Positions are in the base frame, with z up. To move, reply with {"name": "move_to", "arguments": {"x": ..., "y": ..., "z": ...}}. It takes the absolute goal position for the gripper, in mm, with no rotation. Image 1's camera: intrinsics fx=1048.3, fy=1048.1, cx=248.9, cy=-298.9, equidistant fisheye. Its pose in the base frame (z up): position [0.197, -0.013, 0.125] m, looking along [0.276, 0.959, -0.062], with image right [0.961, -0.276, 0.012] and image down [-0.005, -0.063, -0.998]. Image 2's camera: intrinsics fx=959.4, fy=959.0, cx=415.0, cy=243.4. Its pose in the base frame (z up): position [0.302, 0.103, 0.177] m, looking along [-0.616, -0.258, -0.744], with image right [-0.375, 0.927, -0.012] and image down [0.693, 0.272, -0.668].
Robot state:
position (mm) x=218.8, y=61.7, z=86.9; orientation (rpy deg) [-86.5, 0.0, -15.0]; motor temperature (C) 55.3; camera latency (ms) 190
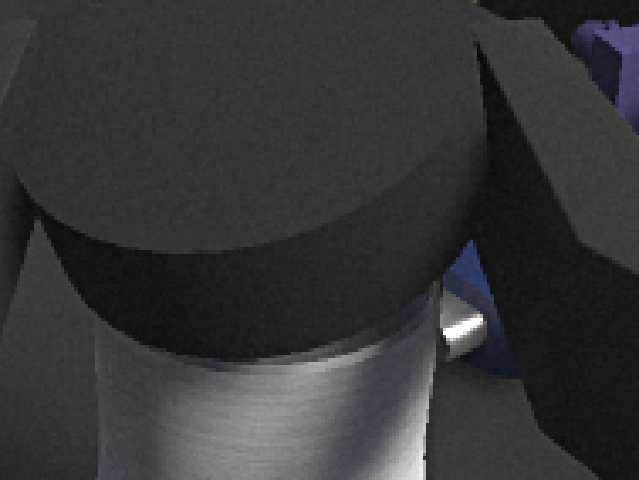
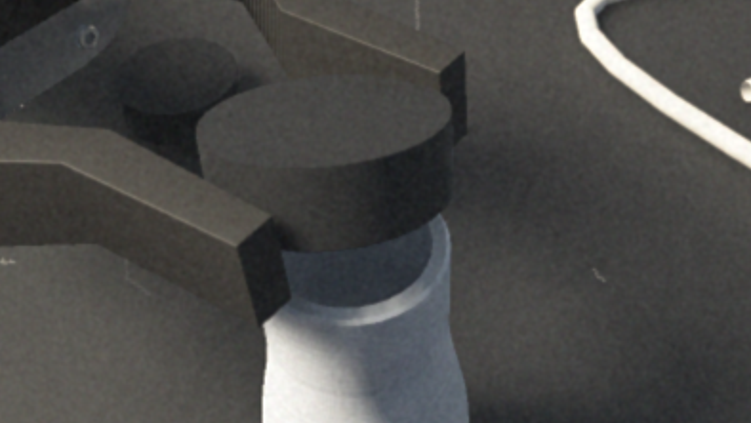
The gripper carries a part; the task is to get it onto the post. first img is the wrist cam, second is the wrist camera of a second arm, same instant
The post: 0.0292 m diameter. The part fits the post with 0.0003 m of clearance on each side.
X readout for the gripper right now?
218.8 mm

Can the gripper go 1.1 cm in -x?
{"name": "move_to", "arguments": {"x": 207.8, "y": 61.7, "z": 86.9}}
